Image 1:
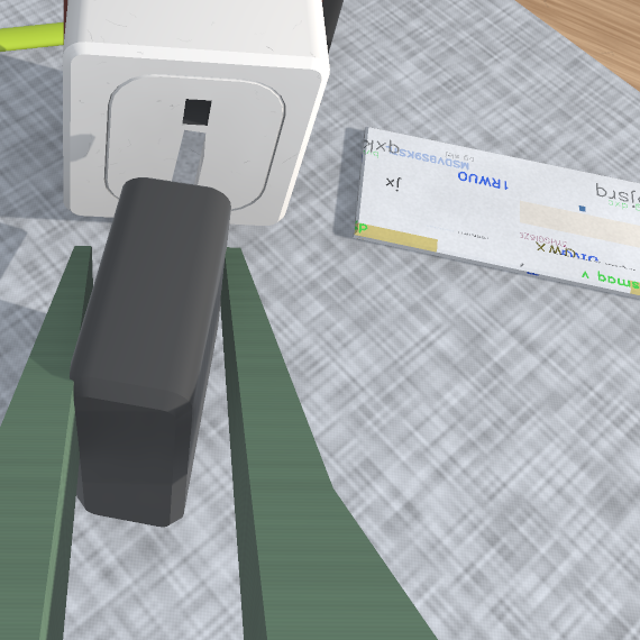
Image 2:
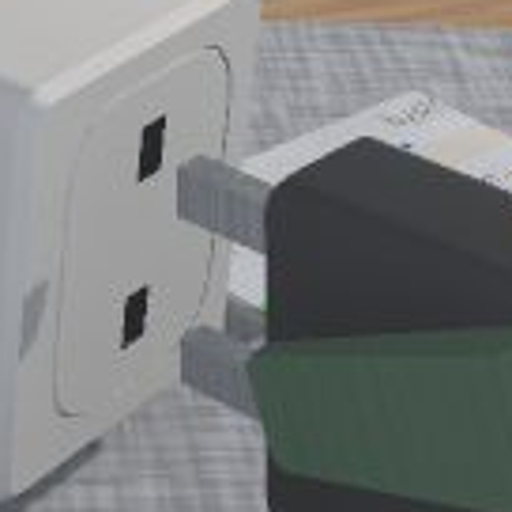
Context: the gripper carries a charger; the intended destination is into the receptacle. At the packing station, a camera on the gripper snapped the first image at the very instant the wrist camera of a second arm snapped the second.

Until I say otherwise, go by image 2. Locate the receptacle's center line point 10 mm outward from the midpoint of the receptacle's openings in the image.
(215, 264)

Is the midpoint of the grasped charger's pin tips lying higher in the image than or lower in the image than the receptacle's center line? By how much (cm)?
0.2 cm lower

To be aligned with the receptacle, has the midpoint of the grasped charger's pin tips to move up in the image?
yes

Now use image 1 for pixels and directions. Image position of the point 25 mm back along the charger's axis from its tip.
(168, 282)

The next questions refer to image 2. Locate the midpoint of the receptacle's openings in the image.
(143, 234)

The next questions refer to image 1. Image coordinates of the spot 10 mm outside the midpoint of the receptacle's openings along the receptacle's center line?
(191, 190)

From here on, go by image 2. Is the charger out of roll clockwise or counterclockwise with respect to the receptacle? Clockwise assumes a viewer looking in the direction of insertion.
counterclockwise

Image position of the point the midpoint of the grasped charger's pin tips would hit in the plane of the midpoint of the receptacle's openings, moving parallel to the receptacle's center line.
(143, 251)

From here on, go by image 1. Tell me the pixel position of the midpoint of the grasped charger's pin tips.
(192, 181)

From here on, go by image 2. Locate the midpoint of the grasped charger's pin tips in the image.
(187, 269)

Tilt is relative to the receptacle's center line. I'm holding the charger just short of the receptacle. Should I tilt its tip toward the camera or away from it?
Toward the camera.

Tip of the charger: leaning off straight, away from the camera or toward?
Away

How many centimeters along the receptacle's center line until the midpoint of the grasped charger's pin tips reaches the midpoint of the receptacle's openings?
0.6 cm

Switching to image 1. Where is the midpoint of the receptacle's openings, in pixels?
(190, 149)

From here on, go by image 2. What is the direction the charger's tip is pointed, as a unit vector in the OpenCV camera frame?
[-0.70, -0.36, 0.61]

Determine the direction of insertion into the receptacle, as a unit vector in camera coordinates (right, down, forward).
[-0.81, -0.37, 0.45]

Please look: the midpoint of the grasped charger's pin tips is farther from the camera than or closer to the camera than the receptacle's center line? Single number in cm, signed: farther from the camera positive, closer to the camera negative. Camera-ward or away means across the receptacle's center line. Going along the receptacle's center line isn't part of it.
0.2

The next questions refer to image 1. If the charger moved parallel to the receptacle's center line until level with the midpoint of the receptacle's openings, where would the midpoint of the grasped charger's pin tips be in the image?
(192, 157)
